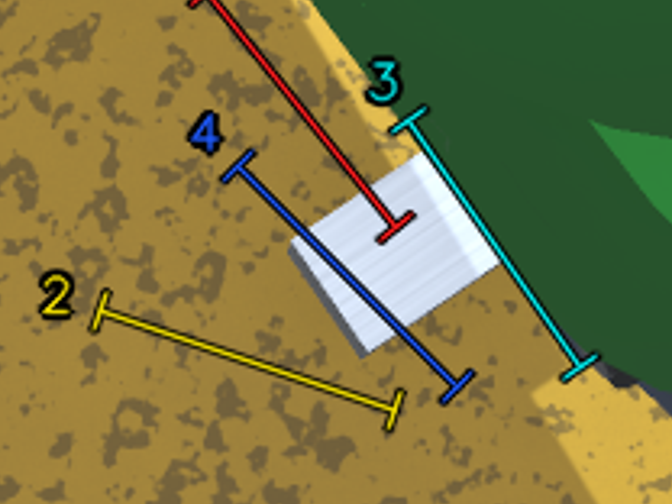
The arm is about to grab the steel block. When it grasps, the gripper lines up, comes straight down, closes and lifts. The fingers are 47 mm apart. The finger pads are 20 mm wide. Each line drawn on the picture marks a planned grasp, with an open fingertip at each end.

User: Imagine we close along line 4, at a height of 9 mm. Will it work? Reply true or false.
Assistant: true
